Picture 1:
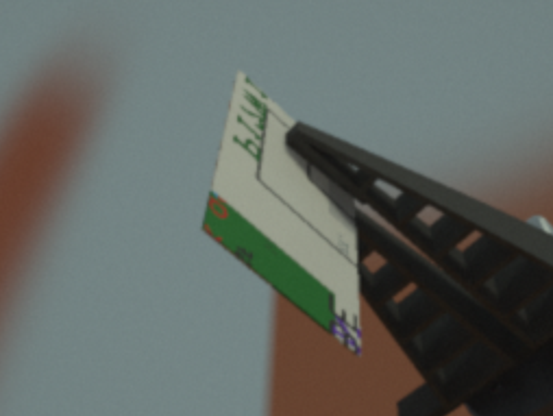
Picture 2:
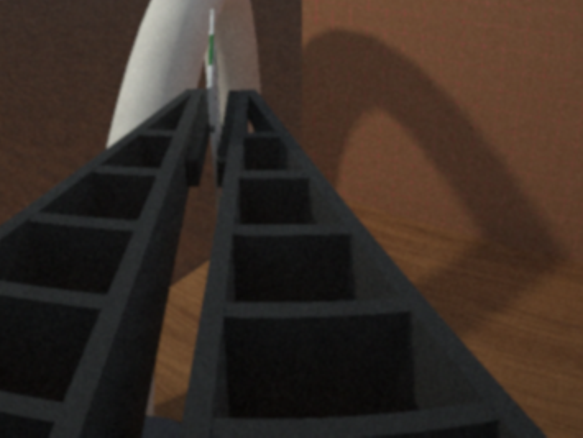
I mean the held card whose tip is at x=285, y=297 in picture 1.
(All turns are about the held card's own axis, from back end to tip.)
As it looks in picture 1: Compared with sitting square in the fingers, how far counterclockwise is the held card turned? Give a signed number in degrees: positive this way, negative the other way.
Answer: -5
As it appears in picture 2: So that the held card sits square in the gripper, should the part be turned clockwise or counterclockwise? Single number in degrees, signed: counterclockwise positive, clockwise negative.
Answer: -5
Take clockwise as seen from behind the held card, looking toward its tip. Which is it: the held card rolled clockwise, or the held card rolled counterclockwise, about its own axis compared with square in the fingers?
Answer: counterclockwise
